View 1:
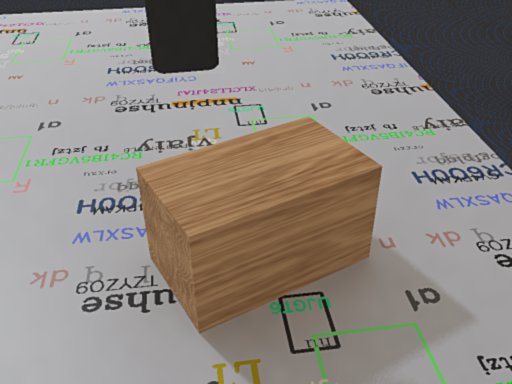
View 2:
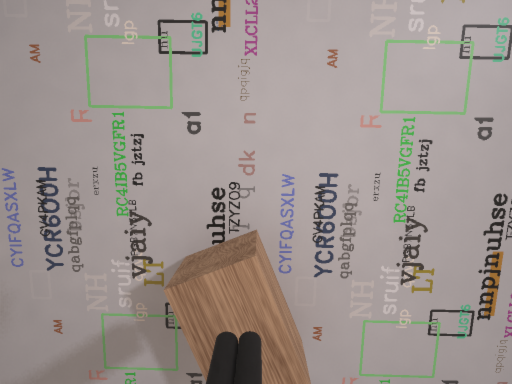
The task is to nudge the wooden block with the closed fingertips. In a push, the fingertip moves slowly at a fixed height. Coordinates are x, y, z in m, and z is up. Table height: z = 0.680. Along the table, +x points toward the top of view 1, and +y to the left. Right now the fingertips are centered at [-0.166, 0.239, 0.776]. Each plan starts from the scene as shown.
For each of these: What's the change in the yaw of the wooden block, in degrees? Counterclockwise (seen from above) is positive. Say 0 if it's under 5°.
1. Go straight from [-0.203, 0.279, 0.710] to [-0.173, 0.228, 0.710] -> 0
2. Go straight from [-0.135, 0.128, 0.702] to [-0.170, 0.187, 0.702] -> -19
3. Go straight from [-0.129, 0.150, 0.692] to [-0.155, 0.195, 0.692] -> 0
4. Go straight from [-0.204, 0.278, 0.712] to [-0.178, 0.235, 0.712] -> 0
